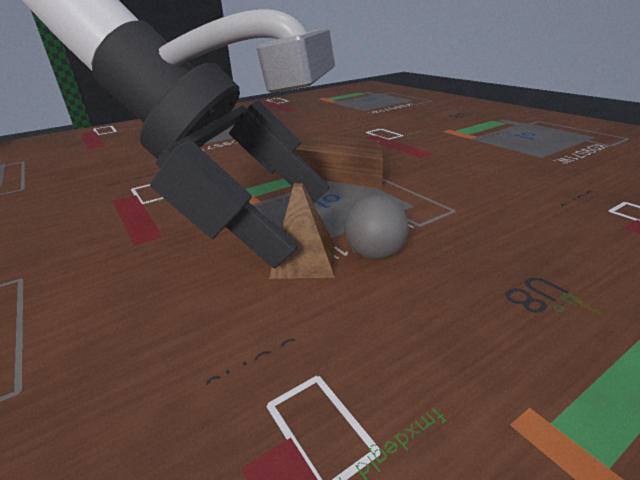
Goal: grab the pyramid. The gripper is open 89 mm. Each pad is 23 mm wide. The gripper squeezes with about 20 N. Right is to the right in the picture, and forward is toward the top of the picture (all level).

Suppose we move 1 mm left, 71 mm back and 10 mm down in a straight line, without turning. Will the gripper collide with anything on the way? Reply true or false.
true
